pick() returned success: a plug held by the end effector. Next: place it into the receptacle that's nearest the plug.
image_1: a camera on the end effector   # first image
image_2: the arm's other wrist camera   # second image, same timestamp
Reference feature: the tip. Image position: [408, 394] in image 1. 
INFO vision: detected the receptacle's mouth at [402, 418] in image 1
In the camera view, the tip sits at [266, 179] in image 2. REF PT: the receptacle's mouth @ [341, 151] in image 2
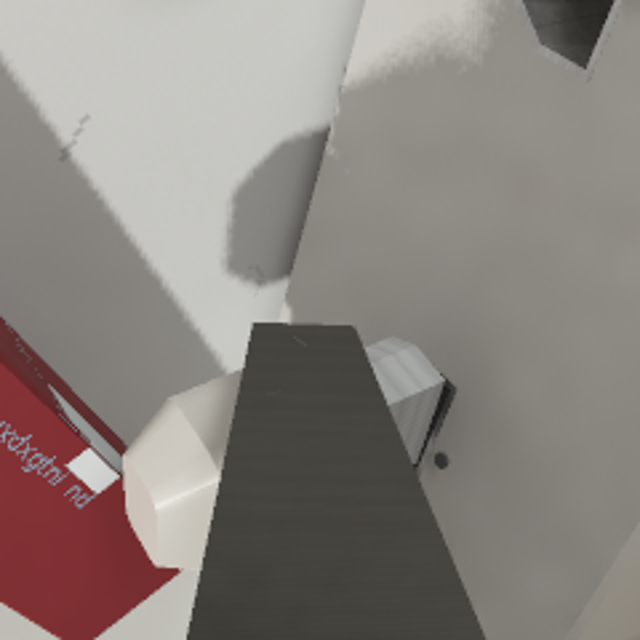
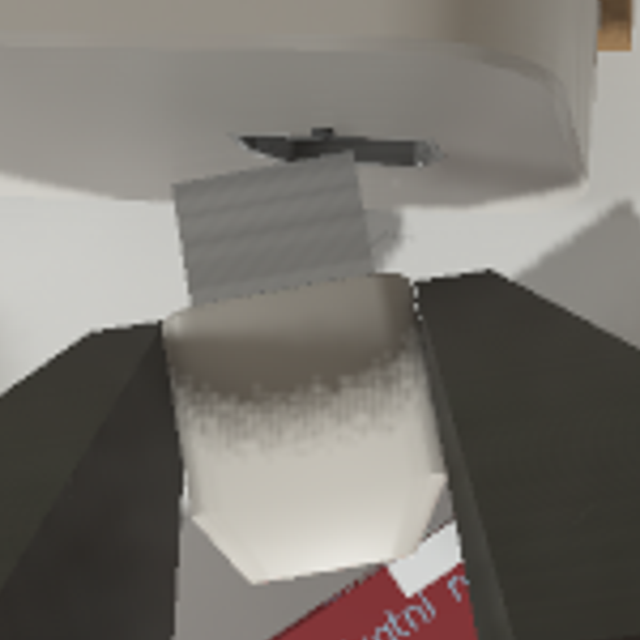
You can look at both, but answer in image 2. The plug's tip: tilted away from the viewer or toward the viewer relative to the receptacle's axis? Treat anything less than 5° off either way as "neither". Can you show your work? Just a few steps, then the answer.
If it were straight, the plug would be seen about 79° from end-on
It's seen about 76° from end-on
Its back end leans 79 - 76 = 3° toward the viewer, so its tip points away from the viewer
Final answer: neither
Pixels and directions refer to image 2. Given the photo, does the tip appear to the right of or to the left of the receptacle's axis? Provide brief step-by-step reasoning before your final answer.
Tip at [266, 179], receptacle at [341, 151]
Gap along the axis ≈ 3.1 mm
Pushed straight in, it lands at [269, 144]
Its miss has a component of 72.2 px to the left
Scale that way ≈ 11.57 px/mm
Offset = 72.2 / 11.57 = 6.2 mm
Final answer: Left
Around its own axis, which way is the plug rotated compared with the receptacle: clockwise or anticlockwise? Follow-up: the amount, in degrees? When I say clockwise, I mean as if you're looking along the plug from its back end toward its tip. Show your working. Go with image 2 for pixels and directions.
Across its tip, its midline runs from [179, 195] to [355, 163]
Matched to the receptacle, that would run from [181, 198] to [353, 160]
So it's rolled about 8° clockwise
Final answer: 8° clockwise
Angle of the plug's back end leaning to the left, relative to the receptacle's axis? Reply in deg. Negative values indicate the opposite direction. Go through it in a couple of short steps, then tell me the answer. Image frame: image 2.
Tip at [266, 179]
30 mm back along its center line: [326, 526]
If it were straight, that would be at [237, 530]
The difference has a component of 88.0 px to the right
At about 12.01 px/mm, that's 88.0 / 12.01 = 7.3 mm
Its back end leans asin(7.3 / 30) = 14° that way, so its tip points to the left
Final answer: -14
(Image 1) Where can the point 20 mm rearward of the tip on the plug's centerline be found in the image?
[254, 461]
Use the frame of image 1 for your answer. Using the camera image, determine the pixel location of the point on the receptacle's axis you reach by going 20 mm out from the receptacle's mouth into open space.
[262, 451]
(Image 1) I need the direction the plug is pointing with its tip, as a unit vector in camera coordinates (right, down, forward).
[0.88, -0.37, 0.31]
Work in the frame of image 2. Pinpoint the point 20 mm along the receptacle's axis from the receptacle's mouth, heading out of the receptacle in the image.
[323, 381]
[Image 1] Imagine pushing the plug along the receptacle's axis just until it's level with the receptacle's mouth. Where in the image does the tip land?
[429, 389]
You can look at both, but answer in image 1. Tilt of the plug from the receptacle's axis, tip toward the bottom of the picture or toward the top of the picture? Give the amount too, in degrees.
10° up
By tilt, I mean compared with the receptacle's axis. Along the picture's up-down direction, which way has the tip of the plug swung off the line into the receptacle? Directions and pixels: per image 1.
Upward
